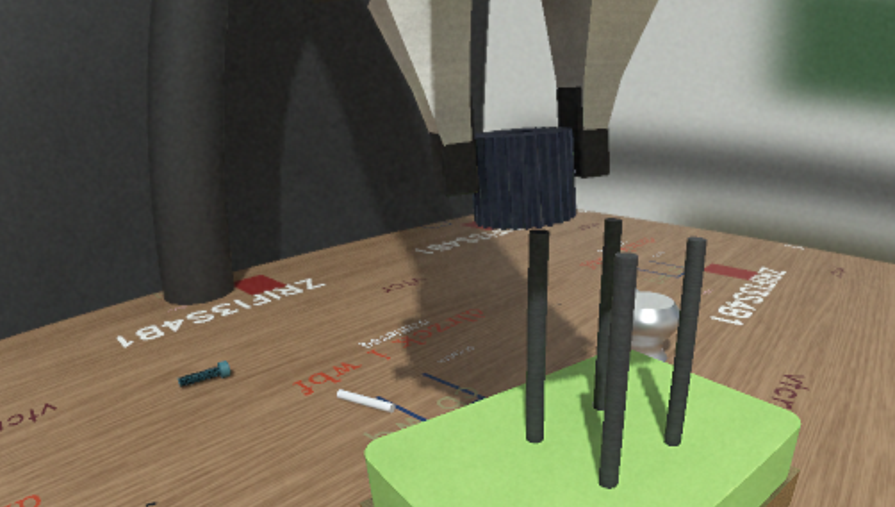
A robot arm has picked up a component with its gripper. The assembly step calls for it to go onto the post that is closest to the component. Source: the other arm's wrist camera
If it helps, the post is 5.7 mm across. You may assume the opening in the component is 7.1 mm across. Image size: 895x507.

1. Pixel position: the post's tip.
(539, 231)
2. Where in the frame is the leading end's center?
(525, 217)
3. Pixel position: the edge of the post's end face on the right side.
(549, 231)
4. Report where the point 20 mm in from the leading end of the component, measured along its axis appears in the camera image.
(520, 144)
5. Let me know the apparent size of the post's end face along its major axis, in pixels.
20 px
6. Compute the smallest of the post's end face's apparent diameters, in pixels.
4 px
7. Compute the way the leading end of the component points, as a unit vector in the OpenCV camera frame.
[0.04, 0.94, 0.33]
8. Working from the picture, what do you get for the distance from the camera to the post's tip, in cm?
15.5 cm
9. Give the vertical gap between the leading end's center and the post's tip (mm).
3.7 mm
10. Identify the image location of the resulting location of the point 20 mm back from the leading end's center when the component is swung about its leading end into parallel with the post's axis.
(528, 144)
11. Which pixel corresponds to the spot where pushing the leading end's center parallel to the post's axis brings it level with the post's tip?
(525, 230)
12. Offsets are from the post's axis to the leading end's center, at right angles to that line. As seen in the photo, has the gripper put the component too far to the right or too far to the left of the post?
It has put it too far to the left.
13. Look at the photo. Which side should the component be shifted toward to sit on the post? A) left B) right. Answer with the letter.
B
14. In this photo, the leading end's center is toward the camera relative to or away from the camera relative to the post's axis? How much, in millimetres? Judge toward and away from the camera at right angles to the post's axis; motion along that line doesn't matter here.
Hard to tell from this view: somewhere between 1.0 mm toward and 9.0 mm away. I'd look again from closer, or from another side.
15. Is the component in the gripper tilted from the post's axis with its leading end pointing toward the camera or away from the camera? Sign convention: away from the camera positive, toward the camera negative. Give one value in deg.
2
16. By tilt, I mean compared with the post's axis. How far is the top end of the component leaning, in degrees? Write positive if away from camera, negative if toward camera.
-2°
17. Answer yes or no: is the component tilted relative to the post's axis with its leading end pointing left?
no
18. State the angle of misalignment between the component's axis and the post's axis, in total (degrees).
6°
